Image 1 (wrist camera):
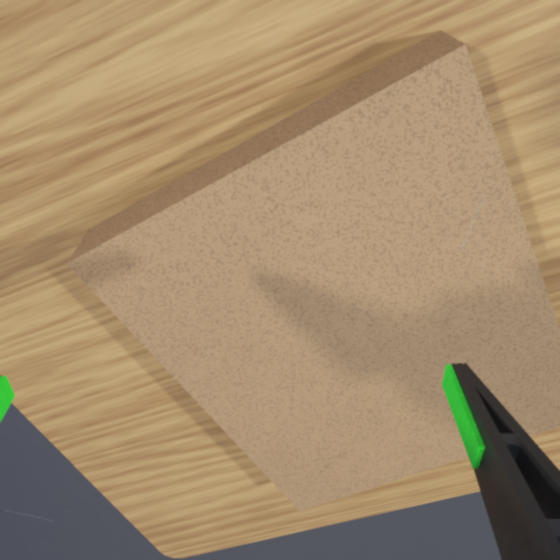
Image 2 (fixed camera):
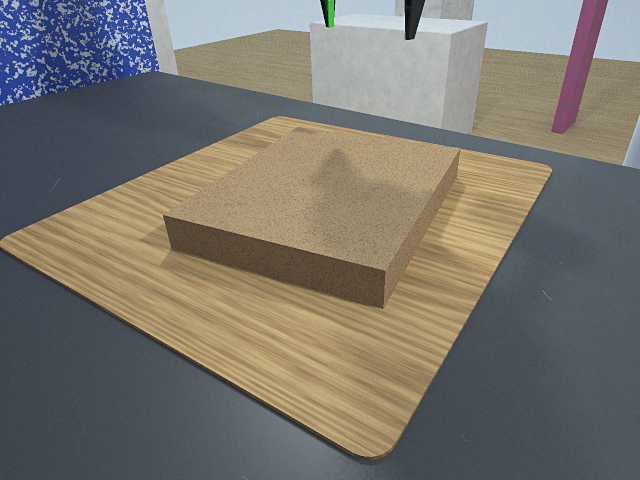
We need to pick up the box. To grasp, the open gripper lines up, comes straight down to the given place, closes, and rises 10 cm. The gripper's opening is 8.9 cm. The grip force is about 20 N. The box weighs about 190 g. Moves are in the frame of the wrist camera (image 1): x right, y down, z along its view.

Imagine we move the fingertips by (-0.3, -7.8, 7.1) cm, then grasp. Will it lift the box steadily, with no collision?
No
